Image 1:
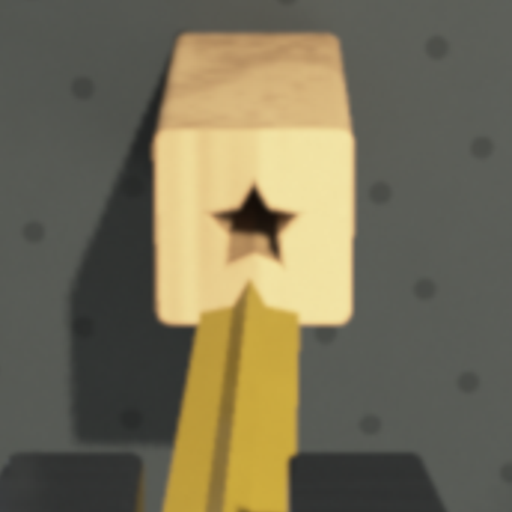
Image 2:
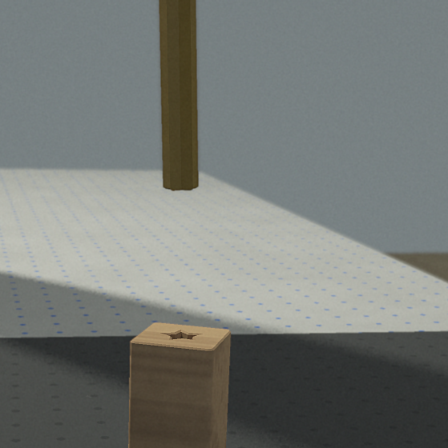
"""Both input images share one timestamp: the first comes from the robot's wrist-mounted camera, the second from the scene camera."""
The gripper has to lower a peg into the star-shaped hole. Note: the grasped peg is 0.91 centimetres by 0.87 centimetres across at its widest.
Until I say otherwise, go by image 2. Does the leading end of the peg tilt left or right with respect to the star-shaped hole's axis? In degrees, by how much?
3 deg right
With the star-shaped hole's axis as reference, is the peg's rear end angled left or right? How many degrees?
3 deg left
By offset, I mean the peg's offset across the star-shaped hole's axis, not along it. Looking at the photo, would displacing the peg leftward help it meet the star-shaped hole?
No
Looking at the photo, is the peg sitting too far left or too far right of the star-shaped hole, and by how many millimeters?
Too far left, 1.3 mm
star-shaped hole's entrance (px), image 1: [253, 229]
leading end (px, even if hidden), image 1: [250, 326]
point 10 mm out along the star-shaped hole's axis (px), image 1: [252, 255]
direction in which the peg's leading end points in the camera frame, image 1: [0.02, -0.29, 0.96]
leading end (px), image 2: [181, 189]
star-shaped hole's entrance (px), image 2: [181, 335]
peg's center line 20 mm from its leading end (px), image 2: [179, 108]
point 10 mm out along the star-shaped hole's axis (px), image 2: [183, 297]
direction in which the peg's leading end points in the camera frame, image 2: [0.01, 0.97, 0.24]
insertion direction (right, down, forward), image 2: [-0.04, 0.97, 0.23]
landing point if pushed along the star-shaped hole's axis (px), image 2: [176, 334]
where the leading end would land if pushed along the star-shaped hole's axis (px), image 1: [253, 217]
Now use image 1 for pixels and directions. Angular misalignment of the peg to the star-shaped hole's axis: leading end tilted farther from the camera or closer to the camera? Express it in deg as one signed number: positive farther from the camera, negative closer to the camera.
2
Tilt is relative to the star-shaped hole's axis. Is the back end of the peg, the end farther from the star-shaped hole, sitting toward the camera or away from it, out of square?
Toward the camera
